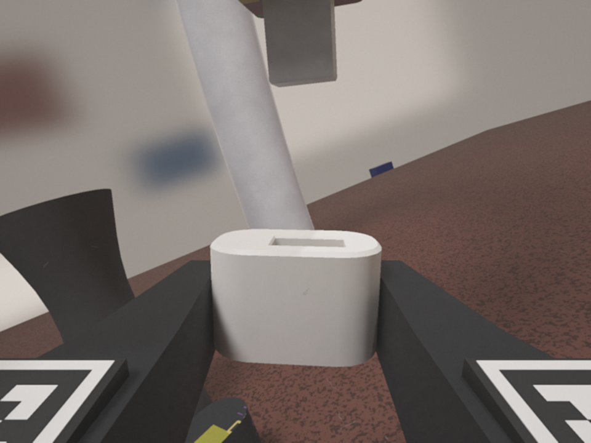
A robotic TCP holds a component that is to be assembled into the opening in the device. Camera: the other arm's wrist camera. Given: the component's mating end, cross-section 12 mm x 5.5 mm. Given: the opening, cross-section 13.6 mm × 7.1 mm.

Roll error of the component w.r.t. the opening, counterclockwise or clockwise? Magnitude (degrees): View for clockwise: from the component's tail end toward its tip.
10° clockwise

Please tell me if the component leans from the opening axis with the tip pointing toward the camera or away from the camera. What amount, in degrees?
4° away

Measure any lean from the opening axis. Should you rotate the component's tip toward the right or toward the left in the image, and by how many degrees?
Toward the left, 5°

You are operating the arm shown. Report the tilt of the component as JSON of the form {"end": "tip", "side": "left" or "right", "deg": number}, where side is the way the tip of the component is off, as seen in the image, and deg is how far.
{"end": "tip", "side": "right", "deg": 5}

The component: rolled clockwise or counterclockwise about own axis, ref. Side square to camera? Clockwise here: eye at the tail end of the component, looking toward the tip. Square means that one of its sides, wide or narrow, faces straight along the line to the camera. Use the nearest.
Clockwise

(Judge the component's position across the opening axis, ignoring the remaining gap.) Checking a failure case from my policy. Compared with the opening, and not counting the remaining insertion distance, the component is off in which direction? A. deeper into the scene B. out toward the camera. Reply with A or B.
A

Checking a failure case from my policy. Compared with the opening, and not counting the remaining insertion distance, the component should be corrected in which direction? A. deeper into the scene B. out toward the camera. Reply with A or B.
B
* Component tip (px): [303, 82]
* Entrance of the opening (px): [308, 241]
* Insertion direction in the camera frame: [-0.01, 0.98, 0.18]
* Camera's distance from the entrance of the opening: 6.5 cm
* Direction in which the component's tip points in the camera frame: [0.07, 0.97, 0.24]
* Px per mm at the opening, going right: 5.3
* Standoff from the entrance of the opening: 30 mm
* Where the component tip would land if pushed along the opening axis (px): [302, 235]
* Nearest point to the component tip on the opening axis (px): [311, 76]
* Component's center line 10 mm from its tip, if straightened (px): [304, 25]
